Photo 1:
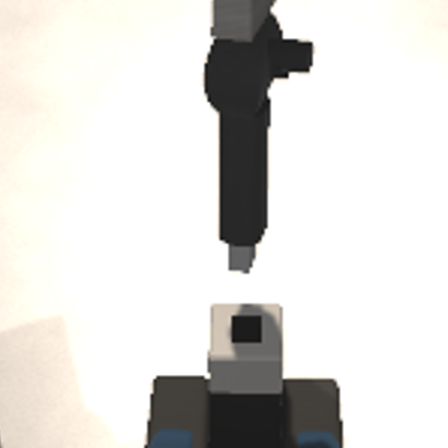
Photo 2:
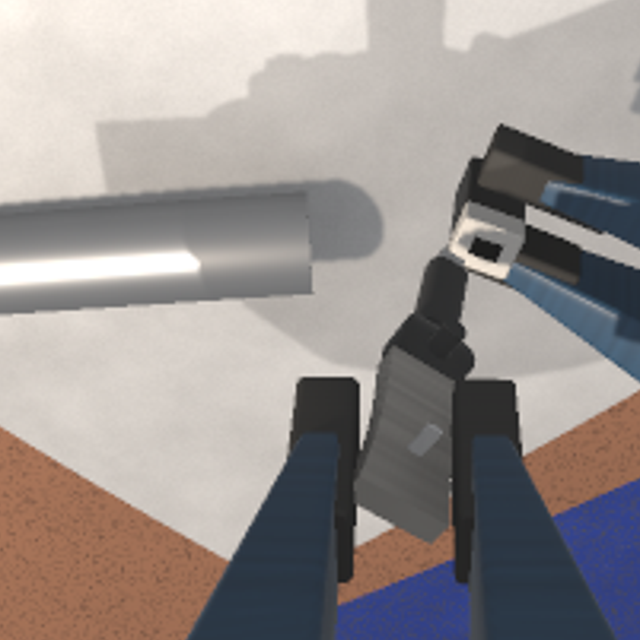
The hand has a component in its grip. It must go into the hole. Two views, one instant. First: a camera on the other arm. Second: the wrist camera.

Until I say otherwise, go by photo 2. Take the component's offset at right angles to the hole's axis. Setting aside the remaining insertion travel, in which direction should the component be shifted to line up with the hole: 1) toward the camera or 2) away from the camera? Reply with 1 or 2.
2

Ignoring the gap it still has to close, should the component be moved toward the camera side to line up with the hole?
No

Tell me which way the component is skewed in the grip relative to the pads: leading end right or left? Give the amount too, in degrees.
right, 8 degrees

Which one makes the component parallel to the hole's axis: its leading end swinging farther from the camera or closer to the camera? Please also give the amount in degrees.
closer, 1 degree

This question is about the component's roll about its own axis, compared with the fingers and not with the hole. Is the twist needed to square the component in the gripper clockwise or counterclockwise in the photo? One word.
counterclockwise

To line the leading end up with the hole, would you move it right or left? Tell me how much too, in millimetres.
right, 5.8 mm

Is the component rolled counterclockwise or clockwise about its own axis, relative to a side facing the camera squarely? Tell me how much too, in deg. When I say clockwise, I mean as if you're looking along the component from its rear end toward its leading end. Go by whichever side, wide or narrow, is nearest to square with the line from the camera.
Hard to tell from this view: somewhere between 28 degrees clockwise and 7 degrees counterclockwise. A closer look or another angle would help.

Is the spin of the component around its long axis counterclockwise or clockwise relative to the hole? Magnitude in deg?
Can't tell exactly from this view: somewhere between 17 degrees clockwise and 13 degrees counterclockwise. I'd look again from closer, or from another side.

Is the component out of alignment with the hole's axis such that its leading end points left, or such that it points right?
right

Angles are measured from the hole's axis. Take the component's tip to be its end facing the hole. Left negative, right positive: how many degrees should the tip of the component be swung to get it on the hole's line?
-3°
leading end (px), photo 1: (242, 263)
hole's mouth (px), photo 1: (246, 329)
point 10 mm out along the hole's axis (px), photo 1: (247, 265)
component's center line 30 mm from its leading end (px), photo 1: (244, 40)
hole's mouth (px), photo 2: (485, 250)
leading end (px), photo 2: (449, 258)
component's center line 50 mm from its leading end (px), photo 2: (406, 459)
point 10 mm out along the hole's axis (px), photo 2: (483, 281)
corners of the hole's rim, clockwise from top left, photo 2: (475, 237), (502, 247), (495, 262), (468, 252)
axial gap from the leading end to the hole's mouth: 5.7 mm
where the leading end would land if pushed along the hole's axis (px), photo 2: (451, 241)
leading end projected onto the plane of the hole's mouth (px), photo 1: (242, 298)
